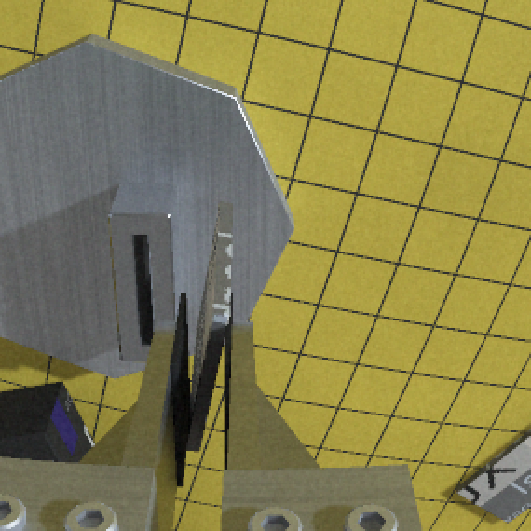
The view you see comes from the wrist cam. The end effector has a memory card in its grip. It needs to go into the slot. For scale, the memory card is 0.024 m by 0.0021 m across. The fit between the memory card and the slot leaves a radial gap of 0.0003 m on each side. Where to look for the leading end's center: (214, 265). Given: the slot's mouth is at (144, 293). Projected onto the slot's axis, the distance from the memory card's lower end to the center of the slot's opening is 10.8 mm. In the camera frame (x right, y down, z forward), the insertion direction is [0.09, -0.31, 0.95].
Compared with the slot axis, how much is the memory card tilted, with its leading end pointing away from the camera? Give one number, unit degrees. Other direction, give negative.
0

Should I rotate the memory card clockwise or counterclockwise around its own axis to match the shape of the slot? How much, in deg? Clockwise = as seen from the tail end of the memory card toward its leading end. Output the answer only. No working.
10° counterclockwise

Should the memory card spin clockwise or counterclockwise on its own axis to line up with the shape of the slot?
counterclockwise

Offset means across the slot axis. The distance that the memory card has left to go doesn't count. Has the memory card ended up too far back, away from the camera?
No

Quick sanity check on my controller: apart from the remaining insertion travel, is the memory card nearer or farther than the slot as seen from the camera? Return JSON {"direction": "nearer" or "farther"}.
{"direction": "nearer"}

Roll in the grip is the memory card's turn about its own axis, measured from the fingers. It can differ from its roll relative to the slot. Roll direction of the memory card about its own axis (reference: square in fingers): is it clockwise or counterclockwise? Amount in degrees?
10° clockwise
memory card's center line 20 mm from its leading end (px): (209, 335)
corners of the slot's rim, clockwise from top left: (132, 235), (147, 236), (154, 346), (140, 346)
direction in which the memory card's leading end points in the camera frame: [0.09, -0.31, 0.95]
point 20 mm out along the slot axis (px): (130, 357)
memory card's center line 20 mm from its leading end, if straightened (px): (209, 335)
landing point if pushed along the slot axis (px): (216, 235)
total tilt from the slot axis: 0°
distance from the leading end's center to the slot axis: 18.6 mm
